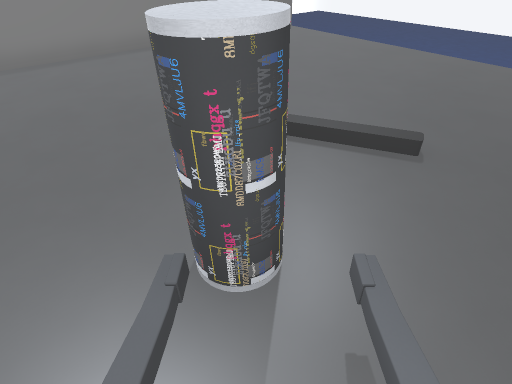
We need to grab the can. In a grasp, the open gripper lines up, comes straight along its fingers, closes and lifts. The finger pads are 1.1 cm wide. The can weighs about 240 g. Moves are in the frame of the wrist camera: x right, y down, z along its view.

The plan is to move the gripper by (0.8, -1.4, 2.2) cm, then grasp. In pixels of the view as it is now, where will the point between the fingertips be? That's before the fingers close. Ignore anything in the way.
(281, 227)

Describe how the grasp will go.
A finger hits the can on the way in.

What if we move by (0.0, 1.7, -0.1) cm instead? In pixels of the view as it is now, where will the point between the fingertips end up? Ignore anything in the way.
(268, 299)

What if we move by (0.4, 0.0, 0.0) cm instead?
(277, 262)
